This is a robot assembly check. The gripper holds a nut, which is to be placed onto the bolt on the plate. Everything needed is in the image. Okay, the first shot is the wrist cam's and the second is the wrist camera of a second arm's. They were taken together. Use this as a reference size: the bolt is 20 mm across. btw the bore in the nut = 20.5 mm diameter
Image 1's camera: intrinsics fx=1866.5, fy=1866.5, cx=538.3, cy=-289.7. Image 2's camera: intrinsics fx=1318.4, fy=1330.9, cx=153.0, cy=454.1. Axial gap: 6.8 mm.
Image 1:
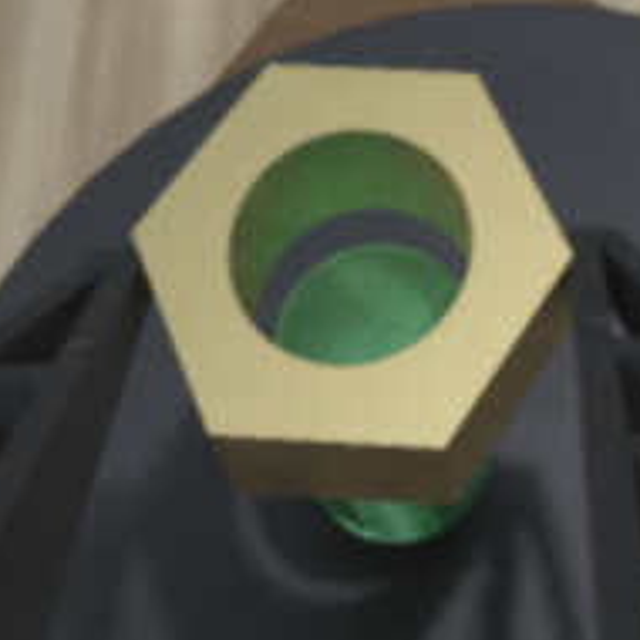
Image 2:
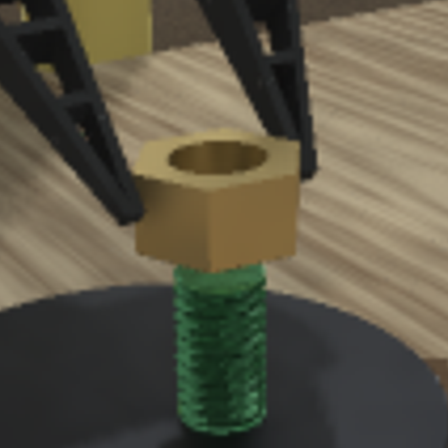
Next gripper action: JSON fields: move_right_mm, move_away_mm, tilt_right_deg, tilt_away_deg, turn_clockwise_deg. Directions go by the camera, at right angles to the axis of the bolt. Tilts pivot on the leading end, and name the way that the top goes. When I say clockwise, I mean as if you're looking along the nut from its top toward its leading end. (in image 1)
{"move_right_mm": 0.1, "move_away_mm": -0.1, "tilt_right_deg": 0, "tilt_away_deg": 0, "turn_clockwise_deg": 0}
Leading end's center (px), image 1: [368, 315]
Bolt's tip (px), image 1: [375, 341]
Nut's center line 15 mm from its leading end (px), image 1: [352, 252]
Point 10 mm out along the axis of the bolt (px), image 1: [366, 303]
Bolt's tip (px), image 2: [219, 268]
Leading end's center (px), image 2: [219, 237]
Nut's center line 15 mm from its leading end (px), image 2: [217, 167]
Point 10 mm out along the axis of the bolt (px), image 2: [218, 223]
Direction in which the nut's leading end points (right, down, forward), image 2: [0.04, 0.85, 0.52]
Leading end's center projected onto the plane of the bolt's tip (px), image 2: [219, 268]
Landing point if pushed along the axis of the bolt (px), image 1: [374, 340]
